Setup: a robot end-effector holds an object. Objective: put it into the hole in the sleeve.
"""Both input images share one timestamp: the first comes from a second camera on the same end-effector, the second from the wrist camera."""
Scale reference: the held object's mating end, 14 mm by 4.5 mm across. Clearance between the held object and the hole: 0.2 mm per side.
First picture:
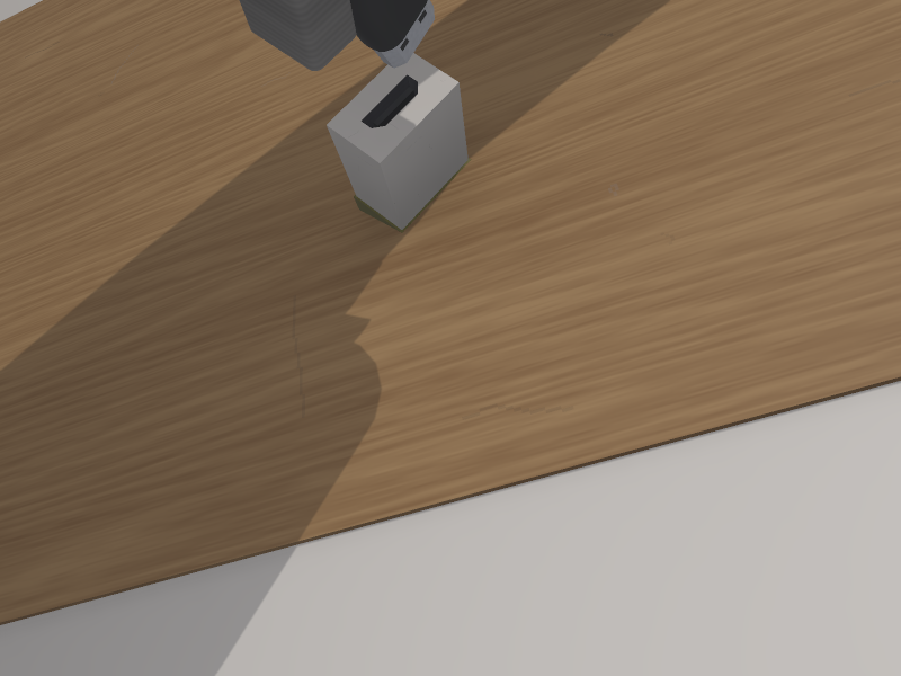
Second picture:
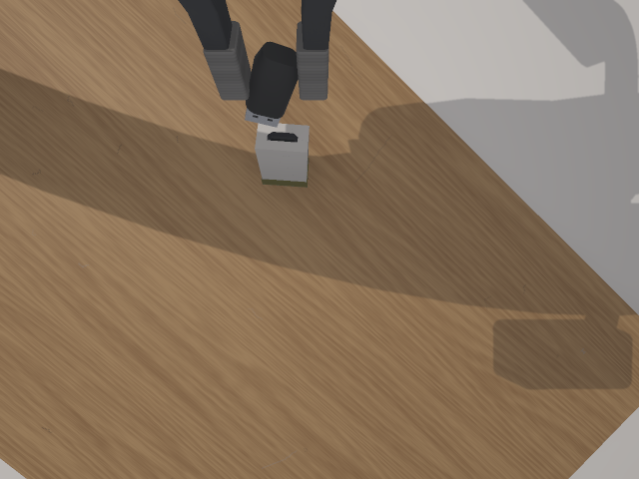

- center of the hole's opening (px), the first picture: (393, 103)
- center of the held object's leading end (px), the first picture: (412, 37)
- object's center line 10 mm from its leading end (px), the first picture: (392, 8)
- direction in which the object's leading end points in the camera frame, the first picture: [0.28, 0.11, 0.95]
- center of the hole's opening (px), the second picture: (282, 136)
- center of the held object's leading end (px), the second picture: (261, 119)
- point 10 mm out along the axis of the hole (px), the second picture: (281, 122)
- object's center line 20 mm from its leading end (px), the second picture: (270, 87)
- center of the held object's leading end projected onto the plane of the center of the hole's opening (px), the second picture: (264, 135)
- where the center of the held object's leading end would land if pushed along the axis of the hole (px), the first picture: (420, 75)
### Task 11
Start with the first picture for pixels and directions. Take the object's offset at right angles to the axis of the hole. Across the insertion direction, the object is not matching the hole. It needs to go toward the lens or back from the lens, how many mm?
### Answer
Toward the lens, 5.4 mm.
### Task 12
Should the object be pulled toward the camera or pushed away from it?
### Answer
pulled
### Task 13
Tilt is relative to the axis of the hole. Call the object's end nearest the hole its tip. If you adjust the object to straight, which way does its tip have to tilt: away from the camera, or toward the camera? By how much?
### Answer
Toward the camera, 10 degrees
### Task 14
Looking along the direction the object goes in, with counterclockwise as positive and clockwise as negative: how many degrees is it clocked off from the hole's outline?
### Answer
3°
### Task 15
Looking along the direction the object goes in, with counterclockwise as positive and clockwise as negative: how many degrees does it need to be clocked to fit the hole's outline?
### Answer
-3°
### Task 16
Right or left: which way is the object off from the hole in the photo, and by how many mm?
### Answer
Right, 6.8 mm
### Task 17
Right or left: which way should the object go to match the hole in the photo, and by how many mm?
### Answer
Left, 6.8 mm
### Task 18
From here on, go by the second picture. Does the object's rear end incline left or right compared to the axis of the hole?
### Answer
right
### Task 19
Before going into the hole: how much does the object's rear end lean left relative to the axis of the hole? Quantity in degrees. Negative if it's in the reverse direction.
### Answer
-17
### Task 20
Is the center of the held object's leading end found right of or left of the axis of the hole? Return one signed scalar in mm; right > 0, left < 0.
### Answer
-8.5
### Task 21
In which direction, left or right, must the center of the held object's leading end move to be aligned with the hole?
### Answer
right
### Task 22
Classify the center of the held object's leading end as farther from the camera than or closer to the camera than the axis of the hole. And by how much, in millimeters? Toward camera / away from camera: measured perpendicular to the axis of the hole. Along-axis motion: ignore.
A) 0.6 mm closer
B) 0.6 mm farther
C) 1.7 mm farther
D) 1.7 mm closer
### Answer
C
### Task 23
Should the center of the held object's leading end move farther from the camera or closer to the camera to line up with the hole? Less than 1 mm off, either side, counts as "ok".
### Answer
closer
